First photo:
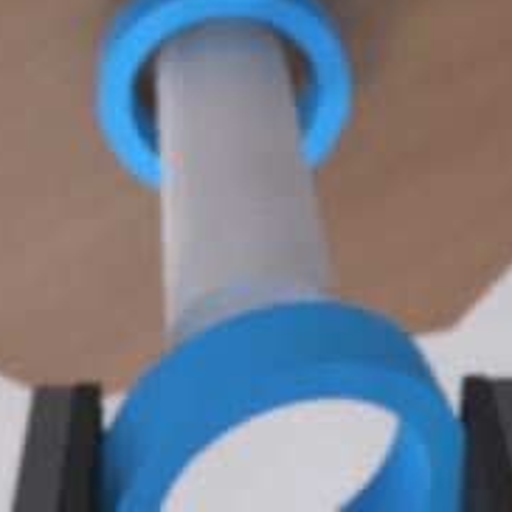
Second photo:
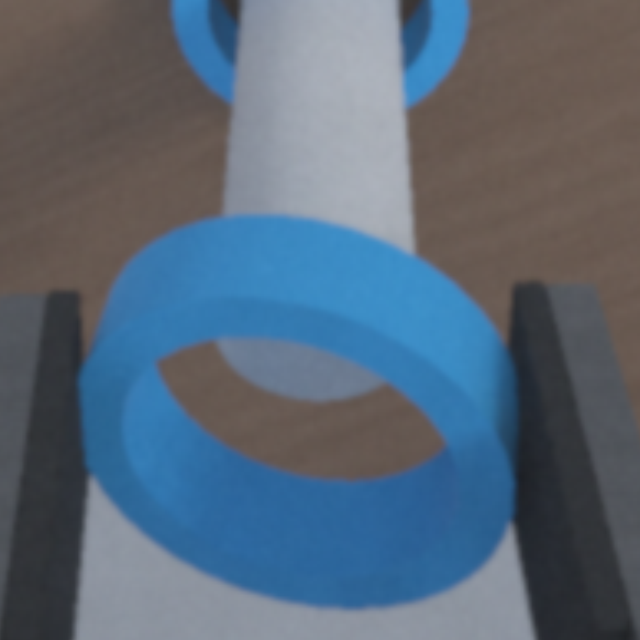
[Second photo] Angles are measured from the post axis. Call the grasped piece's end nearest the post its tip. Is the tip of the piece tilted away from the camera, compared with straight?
No
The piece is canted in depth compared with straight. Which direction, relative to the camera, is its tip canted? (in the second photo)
Toward the camera
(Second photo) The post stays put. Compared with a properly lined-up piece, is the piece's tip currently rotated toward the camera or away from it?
The tip is rotated 1.6° toward the camera.
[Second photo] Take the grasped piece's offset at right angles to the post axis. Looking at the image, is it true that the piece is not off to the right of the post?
Yes
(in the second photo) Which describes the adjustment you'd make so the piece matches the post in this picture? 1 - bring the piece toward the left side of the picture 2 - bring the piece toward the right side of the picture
2
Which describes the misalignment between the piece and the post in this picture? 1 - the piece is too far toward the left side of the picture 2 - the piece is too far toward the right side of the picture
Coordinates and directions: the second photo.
1
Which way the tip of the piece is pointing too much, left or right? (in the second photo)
It points too much to the right.
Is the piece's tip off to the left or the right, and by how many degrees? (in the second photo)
The right, 9.3°
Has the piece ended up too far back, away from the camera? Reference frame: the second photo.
No
